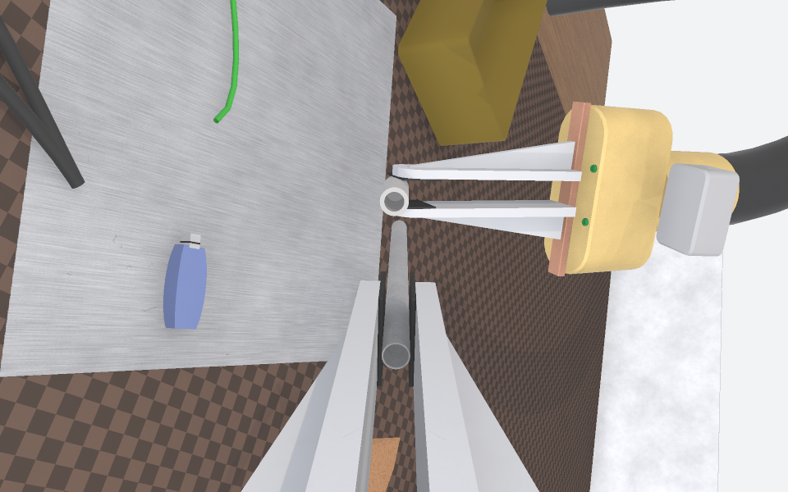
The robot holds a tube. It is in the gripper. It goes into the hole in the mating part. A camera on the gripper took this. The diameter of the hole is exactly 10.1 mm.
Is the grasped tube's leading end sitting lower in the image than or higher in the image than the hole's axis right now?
Lower
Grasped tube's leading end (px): [399, 227]
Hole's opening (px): [394, 201]
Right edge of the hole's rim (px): [404, 201]
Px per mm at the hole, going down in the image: 2.0
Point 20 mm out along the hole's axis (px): [393, 209]
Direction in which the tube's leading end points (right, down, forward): [0.01, -0.24, 0.97]
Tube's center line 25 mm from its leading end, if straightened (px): [398, 241]
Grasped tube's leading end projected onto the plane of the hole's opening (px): [400, 206]
